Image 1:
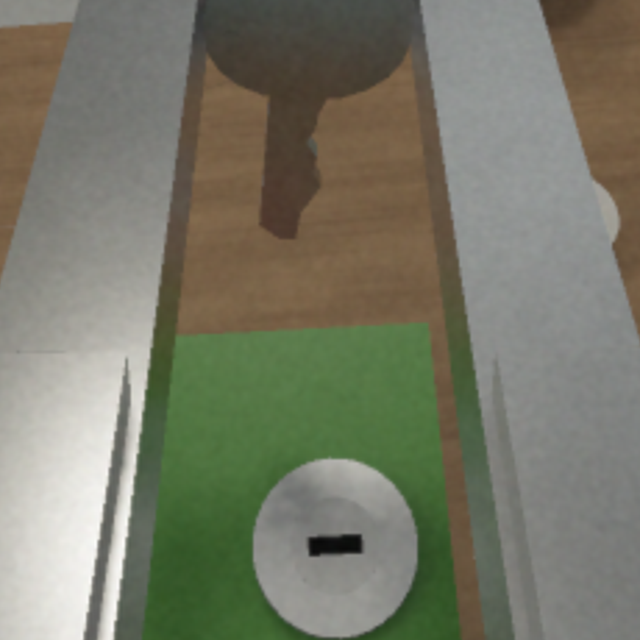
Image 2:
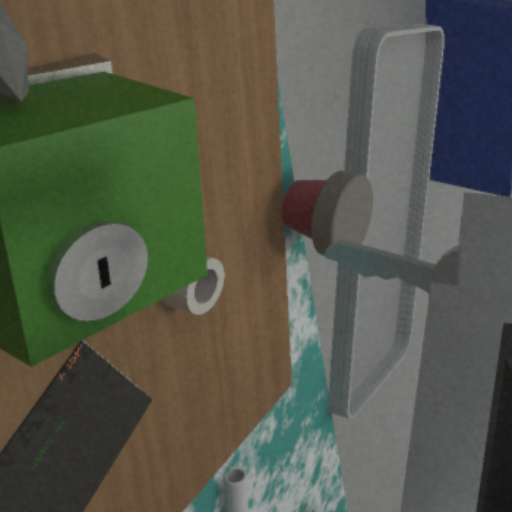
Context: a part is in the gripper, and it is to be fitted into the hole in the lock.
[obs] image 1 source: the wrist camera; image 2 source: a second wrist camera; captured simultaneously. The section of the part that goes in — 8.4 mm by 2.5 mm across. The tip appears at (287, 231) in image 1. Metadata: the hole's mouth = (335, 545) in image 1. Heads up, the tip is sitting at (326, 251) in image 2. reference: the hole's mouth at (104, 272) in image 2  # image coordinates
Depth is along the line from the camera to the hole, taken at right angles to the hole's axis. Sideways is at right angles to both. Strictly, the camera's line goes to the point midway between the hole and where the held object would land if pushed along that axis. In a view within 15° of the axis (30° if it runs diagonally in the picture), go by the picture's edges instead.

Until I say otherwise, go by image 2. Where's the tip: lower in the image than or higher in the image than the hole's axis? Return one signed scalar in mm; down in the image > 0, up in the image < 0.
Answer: -27.5
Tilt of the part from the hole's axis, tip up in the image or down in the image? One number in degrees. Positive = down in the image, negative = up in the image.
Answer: 7
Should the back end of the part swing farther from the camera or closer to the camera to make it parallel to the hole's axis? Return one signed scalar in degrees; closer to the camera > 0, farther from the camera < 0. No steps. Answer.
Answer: 16
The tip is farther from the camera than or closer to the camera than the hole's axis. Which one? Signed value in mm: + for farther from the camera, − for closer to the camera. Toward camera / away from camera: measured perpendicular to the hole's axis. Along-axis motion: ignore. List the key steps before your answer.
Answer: Tip at (326, 251), hole at (104, 272)
Gap along the axis ≈ 44.0 mm
Pushed straight in, it lands at (210, 207)
Its miss has a component of 63.8 px farther from the camera
Scale that way ≈ 2.72 px/mm
Offset = 63.8 / 2.72 = 23.5 mm
Final answer: 23.5
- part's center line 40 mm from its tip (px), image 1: (307, 33)
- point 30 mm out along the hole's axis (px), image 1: (340, 509)
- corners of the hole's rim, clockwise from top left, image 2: (96, 260), (106, 255), (111, 284), (101, 289)
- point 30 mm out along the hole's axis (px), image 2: (186, 311)
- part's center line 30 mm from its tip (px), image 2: (432, 279)
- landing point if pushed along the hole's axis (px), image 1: (289, 324)
